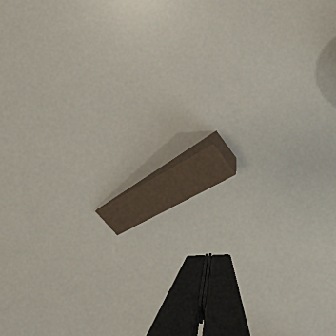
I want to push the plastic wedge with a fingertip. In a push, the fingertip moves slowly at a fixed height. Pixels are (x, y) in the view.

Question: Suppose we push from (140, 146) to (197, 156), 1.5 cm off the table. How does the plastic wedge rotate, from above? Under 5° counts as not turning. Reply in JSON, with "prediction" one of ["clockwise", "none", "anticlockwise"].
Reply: {"prediction": "clockwise"}
